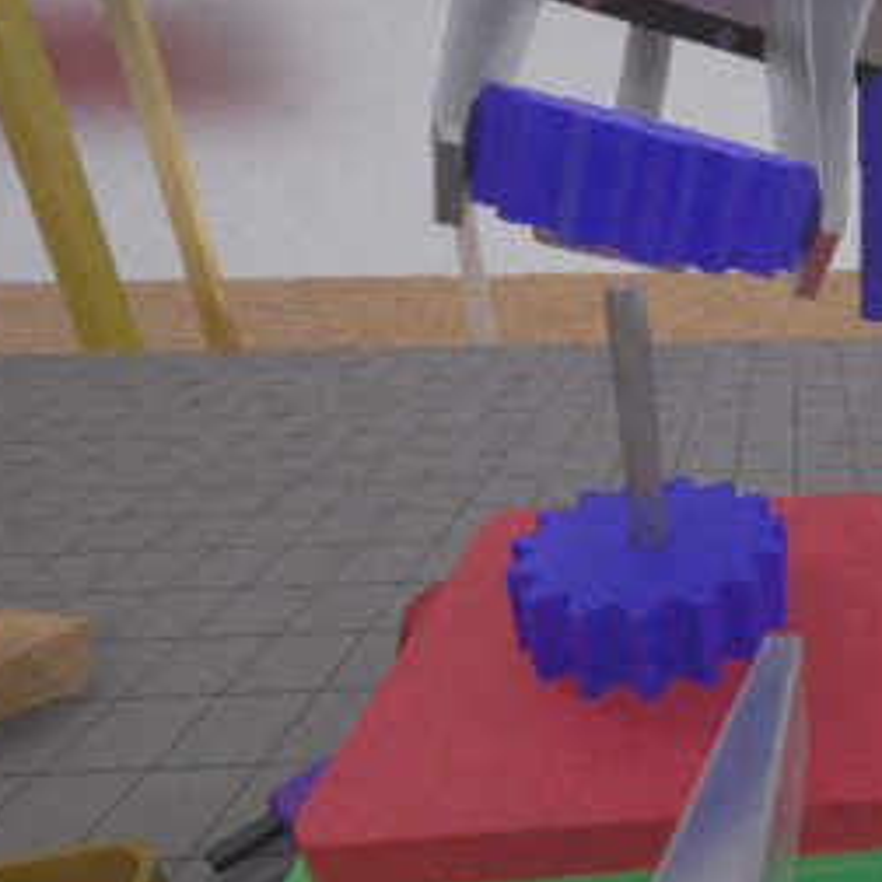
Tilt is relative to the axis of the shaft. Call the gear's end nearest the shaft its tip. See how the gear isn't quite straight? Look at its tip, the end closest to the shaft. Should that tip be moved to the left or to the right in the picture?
Right
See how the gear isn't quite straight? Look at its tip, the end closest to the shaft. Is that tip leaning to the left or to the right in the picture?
Left
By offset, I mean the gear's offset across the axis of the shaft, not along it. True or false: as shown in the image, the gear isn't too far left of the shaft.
True
